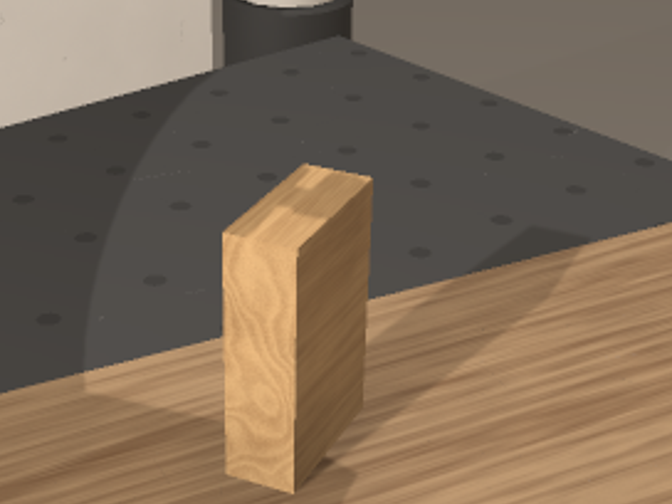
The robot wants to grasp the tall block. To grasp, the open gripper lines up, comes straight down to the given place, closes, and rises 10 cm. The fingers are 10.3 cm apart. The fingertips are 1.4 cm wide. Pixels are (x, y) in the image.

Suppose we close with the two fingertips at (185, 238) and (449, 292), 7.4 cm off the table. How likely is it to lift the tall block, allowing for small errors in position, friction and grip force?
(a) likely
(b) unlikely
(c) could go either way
a
